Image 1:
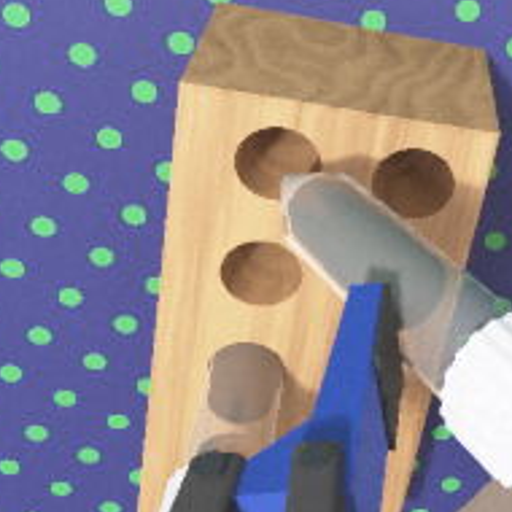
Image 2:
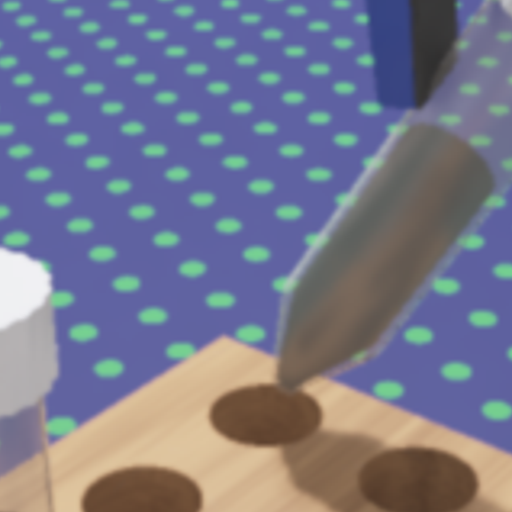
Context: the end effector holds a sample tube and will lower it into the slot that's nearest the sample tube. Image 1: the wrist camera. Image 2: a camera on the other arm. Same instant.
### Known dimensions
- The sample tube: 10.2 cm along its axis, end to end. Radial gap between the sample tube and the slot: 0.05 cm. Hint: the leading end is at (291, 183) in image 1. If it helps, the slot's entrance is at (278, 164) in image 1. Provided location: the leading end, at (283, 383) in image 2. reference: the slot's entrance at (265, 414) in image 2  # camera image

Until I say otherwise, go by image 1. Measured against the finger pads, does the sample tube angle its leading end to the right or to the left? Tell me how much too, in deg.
35° left
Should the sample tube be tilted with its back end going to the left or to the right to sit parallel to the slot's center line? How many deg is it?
28° left
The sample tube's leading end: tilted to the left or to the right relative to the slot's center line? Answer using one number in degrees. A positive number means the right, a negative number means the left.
-28
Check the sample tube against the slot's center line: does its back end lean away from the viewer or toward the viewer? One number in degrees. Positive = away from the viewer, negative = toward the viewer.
-12
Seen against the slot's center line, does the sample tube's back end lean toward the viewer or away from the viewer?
toward
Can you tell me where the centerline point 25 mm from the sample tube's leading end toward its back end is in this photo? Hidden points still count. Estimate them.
(338, 226)
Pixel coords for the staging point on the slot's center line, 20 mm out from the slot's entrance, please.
(267, 208)
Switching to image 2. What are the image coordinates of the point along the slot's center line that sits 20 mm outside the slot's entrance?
(264, 320)
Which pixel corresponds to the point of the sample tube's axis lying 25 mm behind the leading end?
(353, 289)
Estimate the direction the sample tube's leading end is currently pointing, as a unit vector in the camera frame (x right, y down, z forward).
[-0.44, 0.65, 0.62]
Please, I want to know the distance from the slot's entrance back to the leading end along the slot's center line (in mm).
8
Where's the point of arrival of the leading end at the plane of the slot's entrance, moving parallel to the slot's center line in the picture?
(284, 421)
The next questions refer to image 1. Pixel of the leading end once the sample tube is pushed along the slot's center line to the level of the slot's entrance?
(294, 165)
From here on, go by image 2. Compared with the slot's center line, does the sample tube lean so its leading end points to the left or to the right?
left
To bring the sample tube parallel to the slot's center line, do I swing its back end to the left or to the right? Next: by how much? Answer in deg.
29° left
